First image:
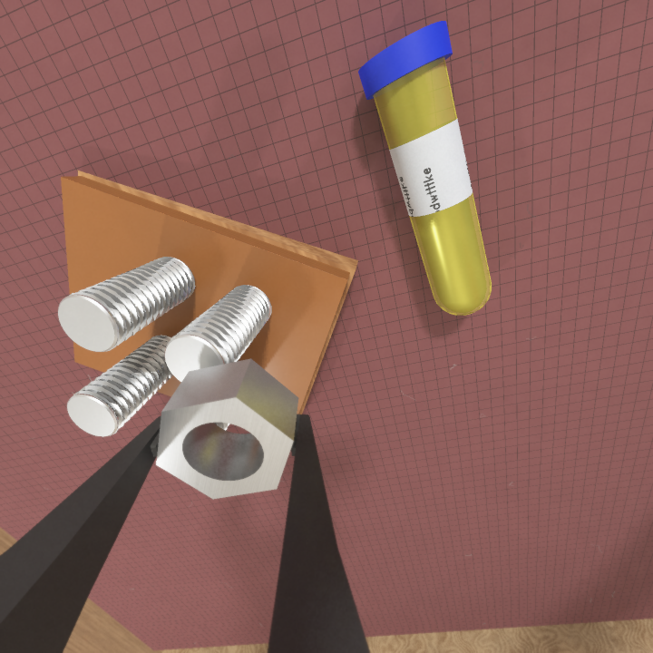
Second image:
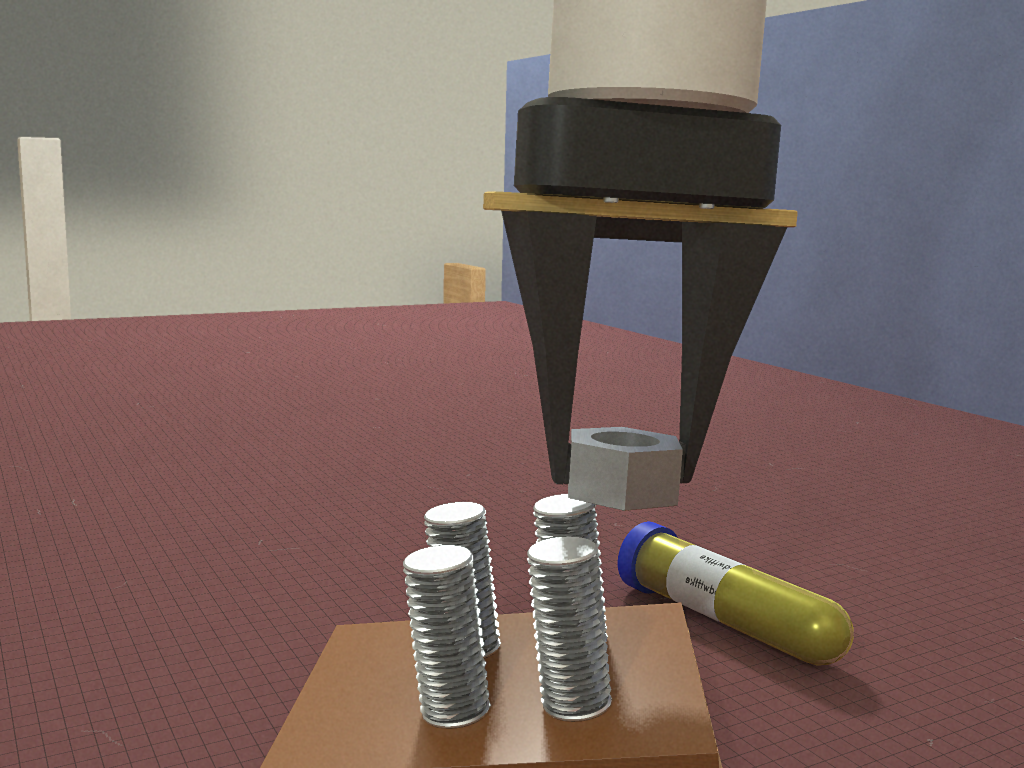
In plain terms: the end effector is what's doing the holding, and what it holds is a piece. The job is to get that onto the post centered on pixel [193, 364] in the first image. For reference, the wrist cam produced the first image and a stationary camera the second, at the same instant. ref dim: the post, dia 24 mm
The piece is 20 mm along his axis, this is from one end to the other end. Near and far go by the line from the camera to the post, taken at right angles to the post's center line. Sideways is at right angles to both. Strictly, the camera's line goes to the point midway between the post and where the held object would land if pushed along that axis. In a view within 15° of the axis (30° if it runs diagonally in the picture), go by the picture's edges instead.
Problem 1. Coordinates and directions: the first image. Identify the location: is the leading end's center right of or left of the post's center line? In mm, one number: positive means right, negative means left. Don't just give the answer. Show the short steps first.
Leading end at [239, 408], post at [193, 364]
Gap along the axis ≈ 4.5 mm
Pushed straight on, it lands at [244, 400]
Its miss has a component of 62.5 px right
Scale that way ≈ 2.76 px/mm
Offset = 62.5 / 2.76 = 22.6 mm
Final answer: 22.6

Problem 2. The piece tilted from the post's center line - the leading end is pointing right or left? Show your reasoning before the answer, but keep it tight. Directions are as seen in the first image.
Leading end at [239, 408]
20 mm back along its center line: [223, 452]
If it were straight, that would be at [213, 451]
The difference has a component of 8.4 px right
At about 3.25 px/mm, that's 8.4 / 3.25 = 2.6 mm
Its back end leans asin(2.6 / 20) = 7° that way, so its leading end points left
Final answer: Left

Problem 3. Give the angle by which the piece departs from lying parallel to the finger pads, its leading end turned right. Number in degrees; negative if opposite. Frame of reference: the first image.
0

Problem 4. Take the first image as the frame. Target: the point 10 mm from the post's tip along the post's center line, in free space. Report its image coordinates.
[177, 380]

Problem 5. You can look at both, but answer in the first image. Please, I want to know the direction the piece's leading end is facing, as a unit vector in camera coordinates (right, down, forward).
[0.00, -0.44, 0.90]

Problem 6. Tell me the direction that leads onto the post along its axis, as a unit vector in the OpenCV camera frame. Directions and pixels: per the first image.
[0.16, -0.43, 0.89]

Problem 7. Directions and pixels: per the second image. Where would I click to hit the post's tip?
[564, 503]

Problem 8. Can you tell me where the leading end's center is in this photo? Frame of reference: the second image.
[621, 494]

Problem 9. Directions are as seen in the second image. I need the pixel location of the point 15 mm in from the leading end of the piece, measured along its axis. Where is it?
[624, 453]

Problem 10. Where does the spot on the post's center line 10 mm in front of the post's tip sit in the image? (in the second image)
[561, 477]

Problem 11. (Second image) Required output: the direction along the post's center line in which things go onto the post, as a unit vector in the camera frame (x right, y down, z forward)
[0.10, 0.98, 0.19]

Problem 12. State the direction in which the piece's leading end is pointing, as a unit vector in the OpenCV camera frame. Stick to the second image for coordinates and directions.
[-0.06, 0.99, 0.16]

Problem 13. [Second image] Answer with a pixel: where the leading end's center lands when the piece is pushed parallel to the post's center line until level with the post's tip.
[622, 505]
